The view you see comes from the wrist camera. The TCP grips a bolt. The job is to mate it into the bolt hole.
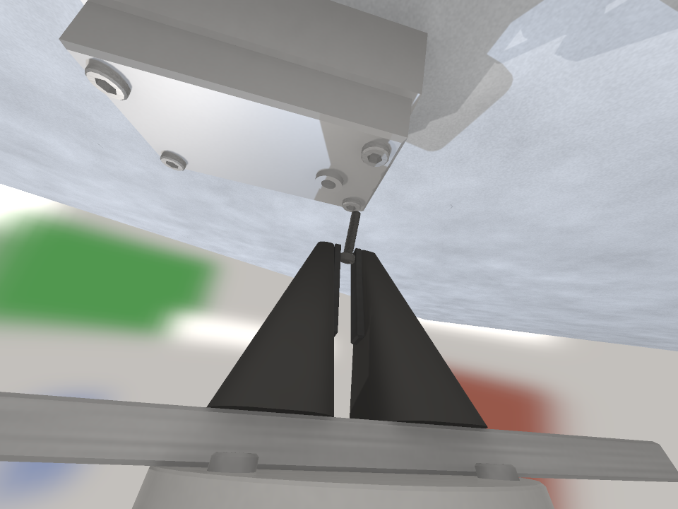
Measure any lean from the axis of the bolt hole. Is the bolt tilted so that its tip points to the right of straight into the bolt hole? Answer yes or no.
yes
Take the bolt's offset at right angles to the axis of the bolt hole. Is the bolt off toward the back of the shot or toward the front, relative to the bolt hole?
Toward the back
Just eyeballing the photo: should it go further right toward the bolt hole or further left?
It should go further left.
